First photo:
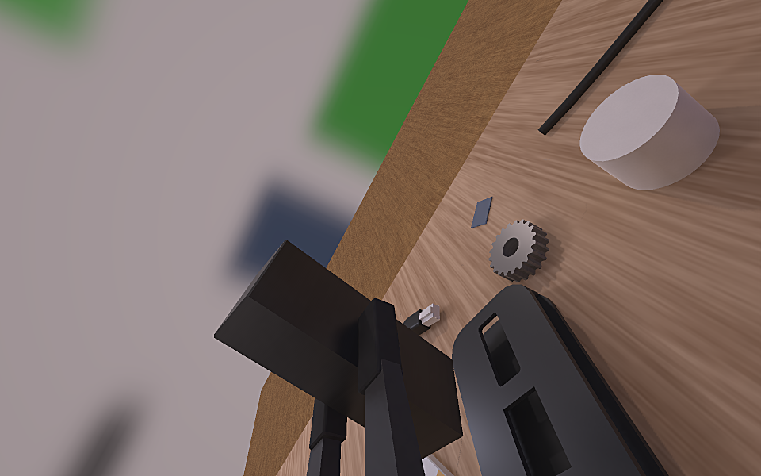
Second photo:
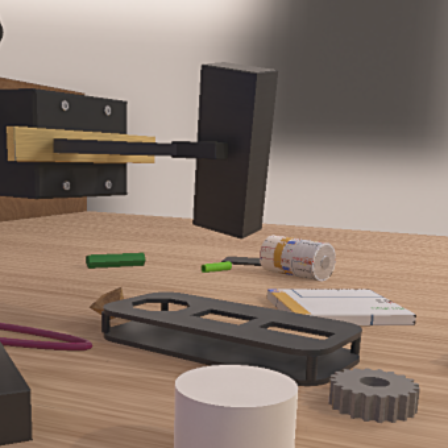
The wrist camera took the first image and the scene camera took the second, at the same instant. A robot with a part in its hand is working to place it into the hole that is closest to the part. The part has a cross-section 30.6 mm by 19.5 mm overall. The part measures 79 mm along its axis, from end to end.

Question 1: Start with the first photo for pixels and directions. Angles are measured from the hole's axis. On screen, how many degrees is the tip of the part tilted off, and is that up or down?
13.4°, down
